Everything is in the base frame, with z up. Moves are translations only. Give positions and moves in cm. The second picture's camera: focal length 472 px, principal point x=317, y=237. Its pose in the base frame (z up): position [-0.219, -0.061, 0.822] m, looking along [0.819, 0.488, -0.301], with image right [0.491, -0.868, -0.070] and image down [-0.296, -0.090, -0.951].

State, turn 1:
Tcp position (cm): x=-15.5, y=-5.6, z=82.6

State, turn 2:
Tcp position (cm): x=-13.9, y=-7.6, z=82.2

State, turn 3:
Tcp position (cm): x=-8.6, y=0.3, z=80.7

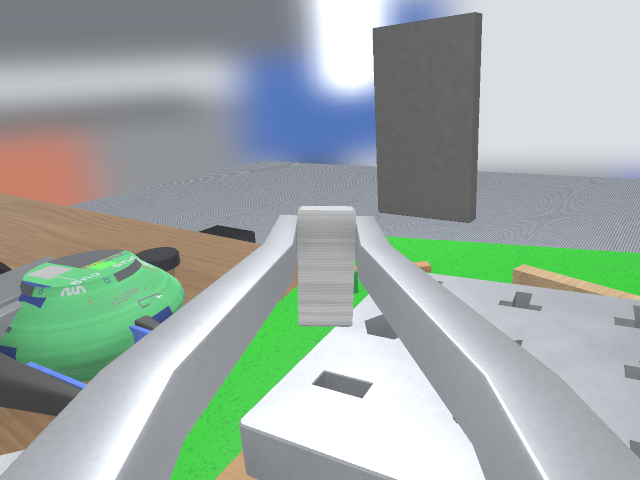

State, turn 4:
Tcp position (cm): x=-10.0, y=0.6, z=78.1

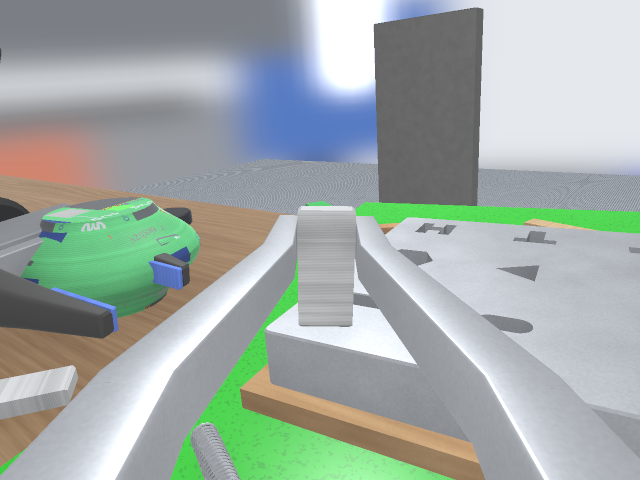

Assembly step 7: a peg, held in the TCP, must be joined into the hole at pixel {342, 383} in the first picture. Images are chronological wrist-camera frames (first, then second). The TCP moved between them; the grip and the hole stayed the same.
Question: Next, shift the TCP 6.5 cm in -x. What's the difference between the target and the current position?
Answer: x=-6.5, y=0.0, z=0.0
